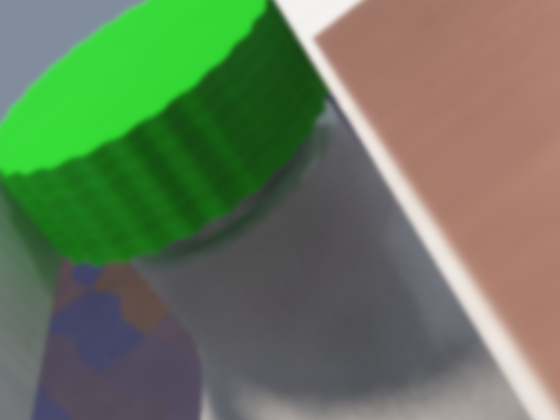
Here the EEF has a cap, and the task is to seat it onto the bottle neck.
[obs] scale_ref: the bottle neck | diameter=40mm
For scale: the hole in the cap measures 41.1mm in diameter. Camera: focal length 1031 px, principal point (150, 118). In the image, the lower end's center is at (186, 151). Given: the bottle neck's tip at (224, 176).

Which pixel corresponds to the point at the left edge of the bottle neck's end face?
(129, 250)
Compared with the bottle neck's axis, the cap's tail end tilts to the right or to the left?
Right
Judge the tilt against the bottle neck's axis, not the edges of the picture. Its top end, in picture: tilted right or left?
right
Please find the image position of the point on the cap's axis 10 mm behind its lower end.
(149, 97)
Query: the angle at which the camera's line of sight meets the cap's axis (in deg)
67
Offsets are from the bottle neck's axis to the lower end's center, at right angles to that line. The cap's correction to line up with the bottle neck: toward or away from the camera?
Away
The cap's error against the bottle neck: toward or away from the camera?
Toward
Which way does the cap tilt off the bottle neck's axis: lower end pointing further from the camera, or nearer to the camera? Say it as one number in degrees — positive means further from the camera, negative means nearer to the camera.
+4
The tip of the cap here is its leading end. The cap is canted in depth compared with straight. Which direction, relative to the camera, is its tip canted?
Away from the camera
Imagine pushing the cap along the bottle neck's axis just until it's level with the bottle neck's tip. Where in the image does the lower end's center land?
(231, 209)
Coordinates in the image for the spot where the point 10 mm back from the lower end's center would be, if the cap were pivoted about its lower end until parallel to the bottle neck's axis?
(144, 98)
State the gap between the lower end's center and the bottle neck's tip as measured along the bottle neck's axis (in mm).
11.4
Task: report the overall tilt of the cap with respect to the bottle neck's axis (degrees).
5
